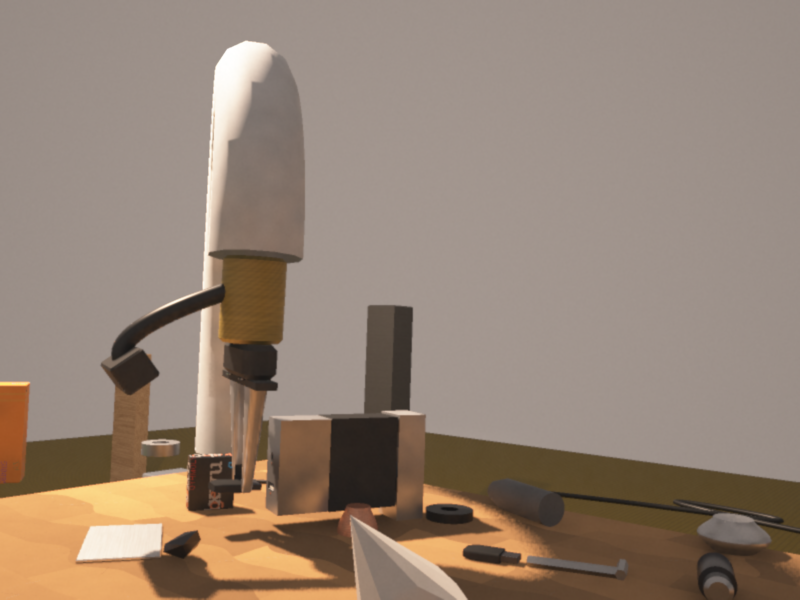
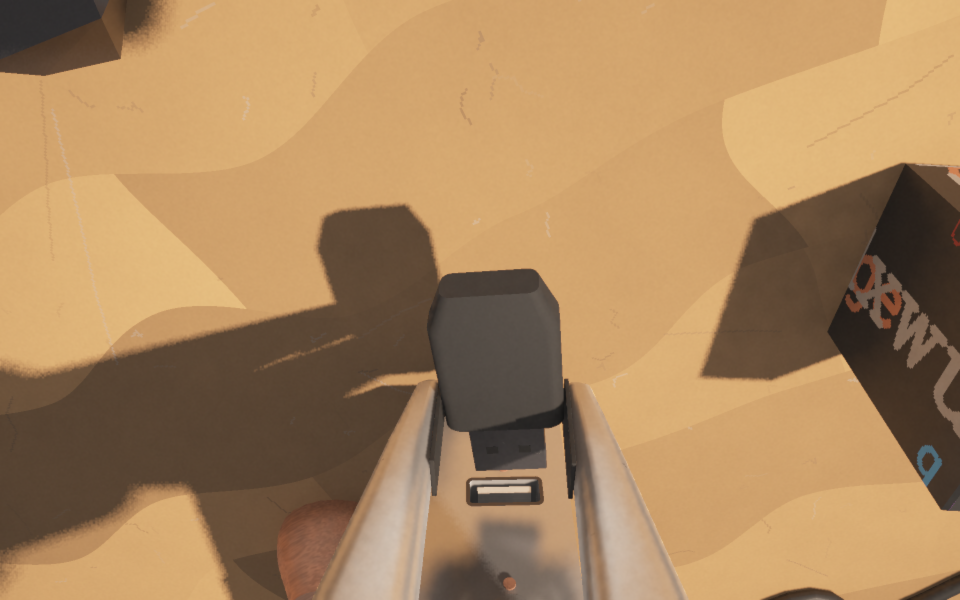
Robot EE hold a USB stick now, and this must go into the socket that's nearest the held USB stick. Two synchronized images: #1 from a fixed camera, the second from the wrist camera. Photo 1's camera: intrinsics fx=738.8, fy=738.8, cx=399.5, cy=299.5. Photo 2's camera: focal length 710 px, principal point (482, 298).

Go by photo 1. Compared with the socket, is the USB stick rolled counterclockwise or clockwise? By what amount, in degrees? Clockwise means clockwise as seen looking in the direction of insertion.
clockwise, 3°
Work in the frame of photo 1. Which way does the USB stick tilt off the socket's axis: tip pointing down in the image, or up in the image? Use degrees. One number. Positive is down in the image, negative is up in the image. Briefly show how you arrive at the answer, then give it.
Tip at (258, 485)
30 mm back along its center line: (222, 486)
If it were straight, that would be at (221, 488)
The difference has a component of 1.6 px up in the image
At about 1.34 px/mm, that's 1.6 / 1.34 = 1.2 mm
Its tail end leans asin(1.2 / 30) = 2° that way, so its tip points down in the image
Final answer: +2
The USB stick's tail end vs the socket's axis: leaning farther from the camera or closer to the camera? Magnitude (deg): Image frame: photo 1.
closer, 6°
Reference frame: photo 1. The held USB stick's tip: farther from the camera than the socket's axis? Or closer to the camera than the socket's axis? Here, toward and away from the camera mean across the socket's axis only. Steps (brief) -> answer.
Photo 1: tip at (258, 485), socket at (270, 486)
Photo 2: tip at (511, 459), socket at (504, 491)
Let g be the gap along the axis, d the offset away from photo 1's camera, and s the offset downward in photo 1
s ≈ -1.2 mm
In photo 1 it looks 9.3 mm out along the axis: 0.95 g + 0.32 d = 9.3
In photo 2 it looks 1.0 mm across the axis (right is positive): 0.96 d - 0.26 s = 1.0
Solving: g = 9.5 mm, d = 0.7 mm
Final answer: farther
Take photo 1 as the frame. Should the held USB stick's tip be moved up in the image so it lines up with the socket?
no
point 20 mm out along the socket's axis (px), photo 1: (246, 488)
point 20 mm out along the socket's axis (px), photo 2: (505, 412)
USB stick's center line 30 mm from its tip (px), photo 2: (494, 330)
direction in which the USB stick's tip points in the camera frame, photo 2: [0.10, 0.76, 0.65]
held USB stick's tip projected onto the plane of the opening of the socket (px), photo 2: (510, 495)
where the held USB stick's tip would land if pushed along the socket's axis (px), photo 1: (270, 484)
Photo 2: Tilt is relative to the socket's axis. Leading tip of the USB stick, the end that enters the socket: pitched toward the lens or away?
Away
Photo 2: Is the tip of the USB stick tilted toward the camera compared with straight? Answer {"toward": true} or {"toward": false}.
{"toward": false}
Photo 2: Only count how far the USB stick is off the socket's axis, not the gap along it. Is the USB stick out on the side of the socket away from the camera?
No
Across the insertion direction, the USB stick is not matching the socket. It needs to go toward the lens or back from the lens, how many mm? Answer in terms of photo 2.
Back from the lens, 0.9 mm.
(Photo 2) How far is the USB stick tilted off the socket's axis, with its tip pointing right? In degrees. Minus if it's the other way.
+5
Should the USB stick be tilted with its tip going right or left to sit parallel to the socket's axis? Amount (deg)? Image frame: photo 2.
left, 5°
